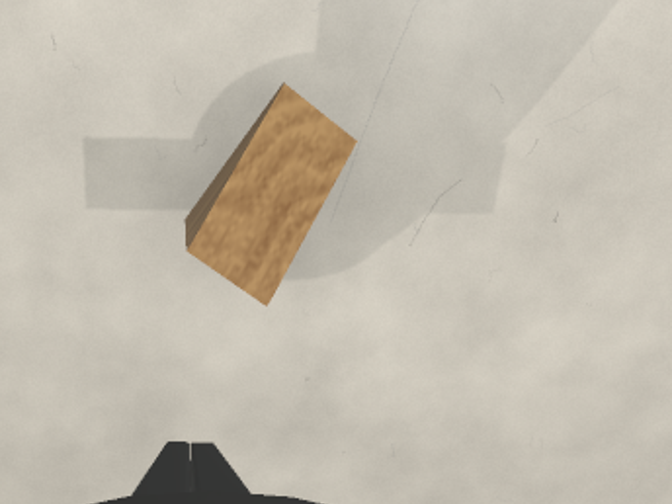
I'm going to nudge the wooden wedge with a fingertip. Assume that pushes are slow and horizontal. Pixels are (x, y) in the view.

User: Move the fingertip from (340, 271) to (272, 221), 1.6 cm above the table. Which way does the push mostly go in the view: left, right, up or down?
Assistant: left

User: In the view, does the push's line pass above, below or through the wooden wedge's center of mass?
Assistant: Through it

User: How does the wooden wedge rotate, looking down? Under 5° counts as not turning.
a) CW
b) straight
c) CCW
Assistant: b
